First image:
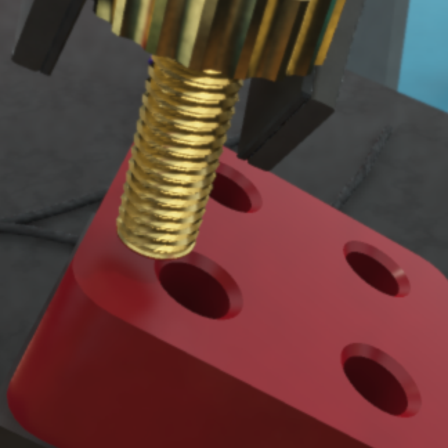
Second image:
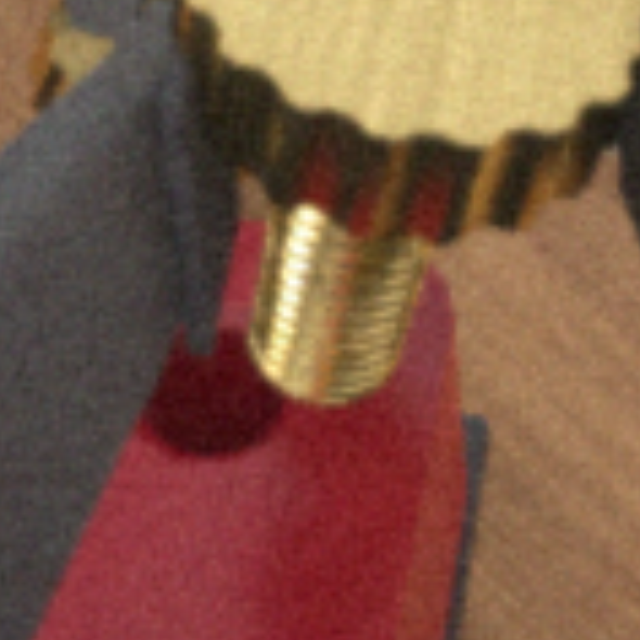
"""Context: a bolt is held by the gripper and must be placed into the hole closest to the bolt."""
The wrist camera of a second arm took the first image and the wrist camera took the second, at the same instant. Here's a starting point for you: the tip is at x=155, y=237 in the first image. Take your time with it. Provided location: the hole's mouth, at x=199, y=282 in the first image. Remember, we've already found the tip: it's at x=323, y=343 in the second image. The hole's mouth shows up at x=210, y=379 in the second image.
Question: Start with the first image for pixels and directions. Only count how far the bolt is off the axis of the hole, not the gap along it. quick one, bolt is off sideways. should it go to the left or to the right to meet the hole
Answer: to the right
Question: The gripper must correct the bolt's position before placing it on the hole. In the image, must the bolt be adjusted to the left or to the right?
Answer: To the right
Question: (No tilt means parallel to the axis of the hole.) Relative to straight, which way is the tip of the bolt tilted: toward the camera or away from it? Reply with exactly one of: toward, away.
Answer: away
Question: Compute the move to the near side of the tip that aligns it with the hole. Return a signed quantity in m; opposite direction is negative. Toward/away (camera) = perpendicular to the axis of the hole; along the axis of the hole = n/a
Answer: -0.004
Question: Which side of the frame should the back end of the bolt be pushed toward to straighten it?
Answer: Right
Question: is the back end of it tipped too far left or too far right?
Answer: left
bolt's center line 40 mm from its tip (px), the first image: x=205, y=37
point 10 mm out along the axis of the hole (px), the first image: x=223, y=246
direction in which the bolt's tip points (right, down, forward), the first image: [-0.23, 0.72, 0.66]
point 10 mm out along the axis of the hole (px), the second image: x=196, y=326
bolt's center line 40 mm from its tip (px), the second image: x=386, y=86
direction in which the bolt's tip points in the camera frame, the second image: [-0.07, 0.73, 0.68]
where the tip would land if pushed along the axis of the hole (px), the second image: x=329, y=376
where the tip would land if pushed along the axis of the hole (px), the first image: x=141, y=260
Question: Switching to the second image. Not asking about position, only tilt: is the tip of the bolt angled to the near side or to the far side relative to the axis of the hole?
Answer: far side
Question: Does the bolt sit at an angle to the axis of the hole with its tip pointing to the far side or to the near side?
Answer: far side
